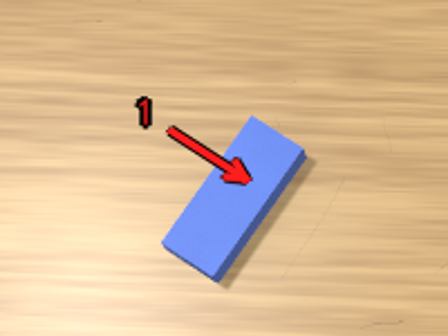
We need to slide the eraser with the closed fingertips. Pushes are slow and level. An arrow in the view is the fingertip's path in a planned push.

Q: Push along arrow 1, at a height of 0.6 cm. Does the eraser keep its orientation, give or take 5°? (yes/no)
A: no

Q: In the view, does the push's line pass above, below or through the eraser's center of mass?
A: Above it

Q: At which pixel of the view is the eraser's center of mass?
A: [234, 199]

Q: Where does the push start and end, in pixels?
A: From [171, 131] to [245, 179]
